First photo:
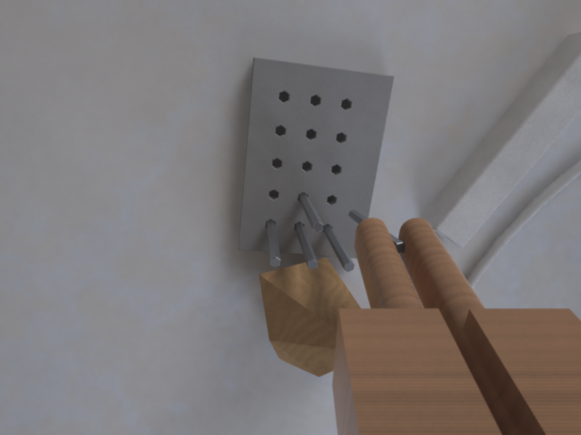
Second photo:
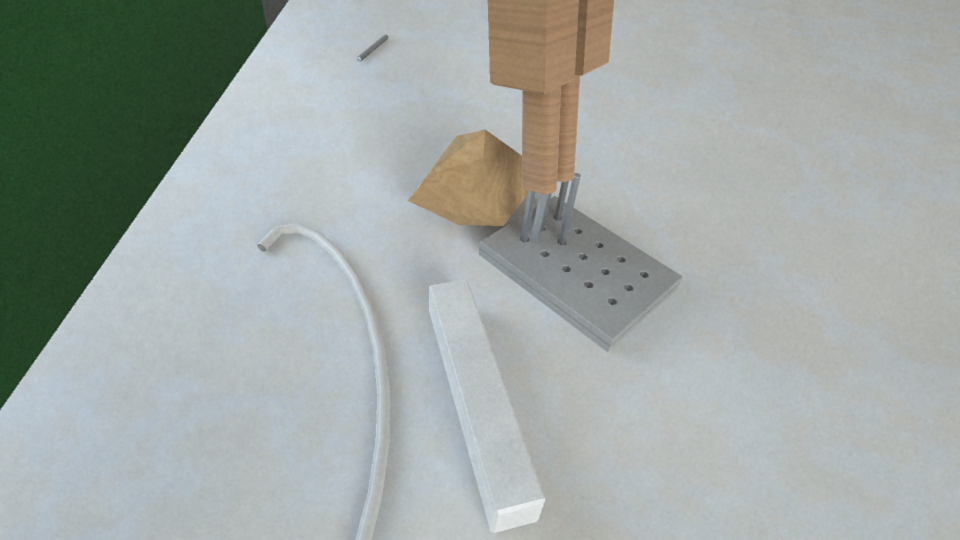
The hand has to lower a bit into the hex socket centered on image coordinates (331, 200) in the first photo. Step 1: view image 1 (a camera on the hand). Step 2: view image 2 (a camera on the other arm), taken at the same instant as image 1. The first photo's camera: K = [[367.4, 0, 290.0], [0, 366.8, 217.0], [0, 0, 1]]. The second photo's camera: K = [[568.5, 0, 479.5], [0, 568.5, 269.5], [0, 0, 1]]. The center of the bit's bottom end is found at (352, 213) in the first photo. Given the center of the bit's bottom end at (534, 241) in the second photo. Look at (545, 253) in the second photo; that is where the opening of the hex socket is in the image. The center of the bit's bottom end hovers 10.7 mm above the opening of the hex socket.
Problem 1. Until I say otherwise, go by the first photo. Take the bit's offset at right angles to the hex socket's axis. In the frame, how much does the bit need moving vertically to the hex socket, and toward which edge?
3 mm, toward the top edge
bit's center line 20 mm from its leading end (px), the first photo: (369, 226)
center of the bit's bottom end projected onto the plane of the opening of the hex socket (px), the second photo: (531, 257)
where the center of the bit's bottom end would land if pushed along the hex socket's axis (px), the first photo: (346, 207)
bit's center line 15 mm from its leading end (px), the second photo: (539, 218)

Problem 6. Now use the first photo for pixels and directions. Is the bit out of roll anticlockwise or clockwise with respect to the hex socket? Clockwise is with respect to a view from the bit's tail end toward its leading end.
clockwise

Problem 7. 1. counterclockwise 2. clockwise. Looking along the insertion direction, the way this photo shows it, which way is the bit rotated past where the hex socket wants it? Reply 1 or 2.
2

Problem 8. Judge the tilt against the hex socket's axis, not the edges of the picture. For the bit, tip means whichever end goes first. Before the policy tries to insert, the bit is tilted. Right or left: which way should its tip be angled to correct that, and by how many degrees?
Right, 4 degrees

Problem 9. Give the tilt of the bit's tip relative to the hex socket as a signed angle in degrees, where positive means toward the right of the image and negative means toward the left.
-4°
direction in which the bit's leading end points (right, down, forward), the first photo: [-0.15, -0.23, 0.96]

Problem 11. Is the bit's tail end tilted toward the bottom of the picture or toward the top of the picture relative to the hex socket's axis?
up

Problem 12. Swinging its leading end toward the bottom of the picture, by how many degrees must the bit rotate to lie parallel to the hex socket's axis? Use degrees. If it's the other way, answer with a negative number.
-3
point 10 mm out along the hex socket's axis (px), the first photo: (336, 206)
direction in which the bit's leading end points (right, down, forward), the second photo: [-0.07, 0.64, 0.77]
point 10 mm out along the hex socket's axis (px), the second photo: (548, 238)

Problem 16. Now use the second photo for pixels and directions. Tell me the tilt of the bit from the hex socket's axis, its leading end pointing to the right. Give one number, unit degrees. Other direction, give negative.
-1

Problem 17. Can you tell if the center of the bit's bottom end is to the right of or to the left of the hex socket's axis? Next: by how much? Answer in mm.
left, 6 mm

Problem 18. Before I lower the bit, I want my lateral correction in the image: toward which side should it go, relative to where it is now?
The right.
